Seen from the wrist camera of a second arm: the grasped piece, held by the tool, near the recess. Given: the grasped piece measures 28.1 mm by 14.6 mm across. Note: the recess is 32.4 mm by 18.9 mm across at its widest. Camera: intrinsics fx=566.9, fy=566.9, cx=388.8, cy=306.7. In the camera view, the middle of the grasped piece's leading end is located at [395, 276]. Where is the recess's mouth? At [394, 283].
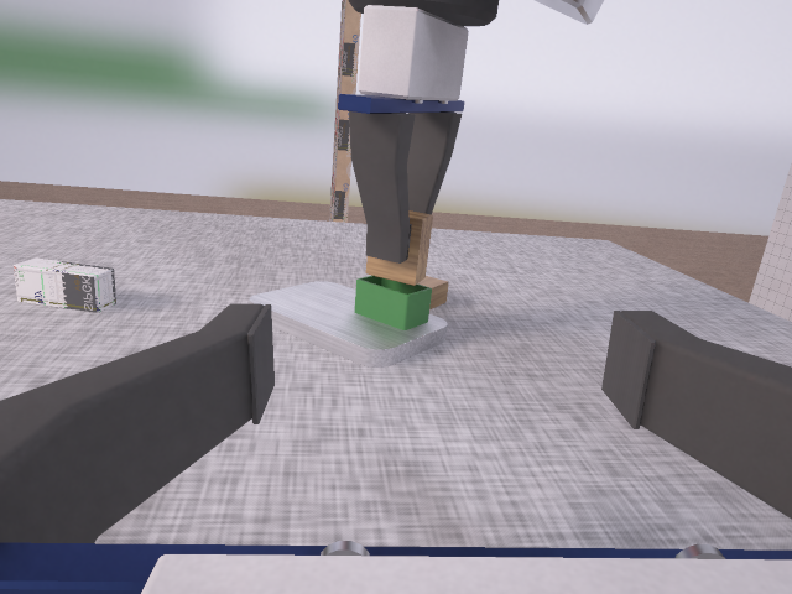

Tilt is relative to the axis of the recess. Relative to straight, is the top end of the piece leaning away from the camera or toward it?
It leans 3.5 degrees toward the camera.

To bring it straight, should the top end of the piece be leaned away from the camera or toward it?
Lean it 3.5 degrees away from the camera.

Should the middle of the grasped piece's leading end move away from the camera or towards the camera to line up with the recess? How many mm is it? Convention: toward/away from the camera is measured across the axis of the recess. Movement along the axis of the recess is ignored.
Can't tell exactly from this view: probably between 7 mm towards and 4 mm away. I'd look again from closer, or from another side.

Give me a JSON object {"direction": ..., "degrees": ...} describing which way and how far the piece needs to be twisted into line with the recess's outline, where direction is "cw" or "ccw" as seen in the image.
{"direction": "cw", "degrees": 14.1}

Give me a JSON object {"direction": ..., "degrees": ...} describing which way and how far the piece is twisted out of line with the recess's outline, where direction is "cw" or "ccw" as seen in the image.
{"direction": "ccw", "degrees": 14.1}

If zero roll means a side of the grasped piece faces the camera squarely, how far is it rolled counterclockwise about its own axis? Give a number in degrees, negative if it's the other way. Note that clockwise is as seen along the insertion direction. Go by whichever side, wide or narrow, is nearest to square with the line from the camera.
-22.3

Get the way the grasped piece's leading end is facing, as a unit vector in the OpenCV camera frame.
[-0.10, 0.92, 0.37]

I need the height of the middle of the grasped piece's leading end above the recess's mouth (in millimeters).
4 mm

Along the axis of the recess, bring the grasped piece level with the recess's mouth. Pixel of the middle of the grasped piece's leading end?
[394, 284]

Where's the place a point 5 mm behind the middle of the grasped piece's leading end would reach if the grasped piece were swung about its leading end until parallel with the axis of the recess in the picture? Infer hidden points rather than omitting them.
[396, 267]

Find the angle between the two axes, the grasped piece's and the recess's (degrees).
3.5 degrees
